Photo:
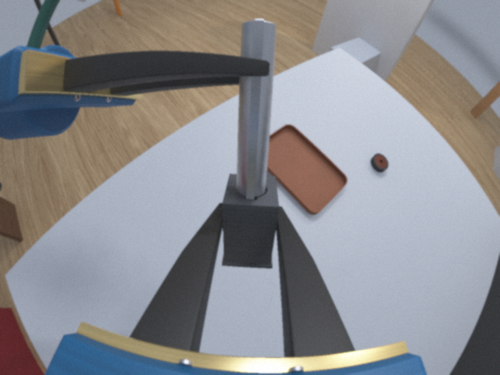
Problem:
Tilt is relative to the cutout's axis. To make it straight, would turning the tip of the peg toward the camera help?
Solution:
No
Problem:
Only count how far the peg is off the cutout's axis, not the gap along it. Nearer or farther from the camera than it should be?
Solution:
nearer
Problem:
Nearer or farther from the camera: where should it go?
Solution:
farther
